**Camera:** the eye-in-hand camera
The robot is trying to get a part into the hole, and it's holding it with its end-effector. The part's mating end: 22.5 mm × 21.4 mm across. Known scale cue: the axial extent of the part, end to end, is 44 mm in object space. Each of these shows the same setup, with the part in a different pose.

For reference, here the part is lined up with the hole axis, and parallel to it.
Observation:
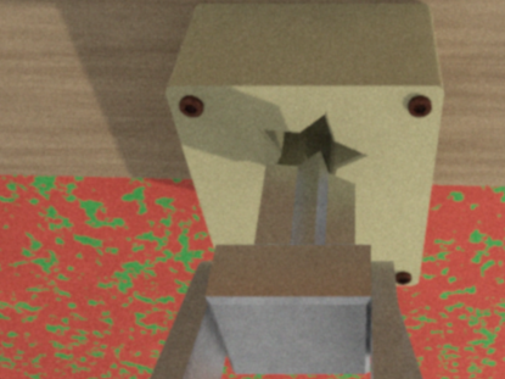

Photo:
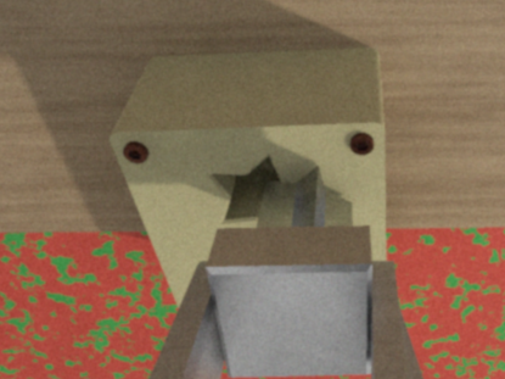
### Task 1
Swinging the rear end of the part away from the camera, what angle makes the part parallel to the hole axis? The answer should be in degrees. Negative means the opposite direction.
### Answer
+8.3

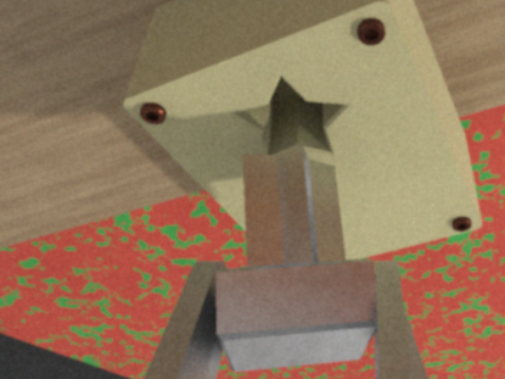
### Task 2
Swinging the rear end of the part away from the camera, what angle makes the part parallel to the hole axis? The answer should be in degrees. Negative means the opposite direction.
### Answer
-11.2

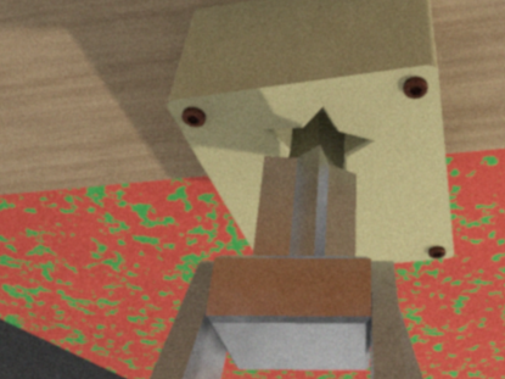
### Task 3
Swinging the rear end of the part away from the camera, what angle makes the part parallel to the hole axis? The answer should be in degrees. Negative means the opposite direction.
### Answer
-4.5

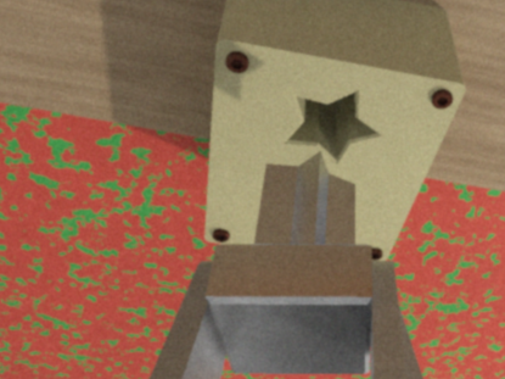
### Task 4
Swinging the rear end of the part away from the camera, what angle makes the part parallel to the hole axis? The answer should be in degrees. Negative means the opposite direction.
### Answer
+0.5
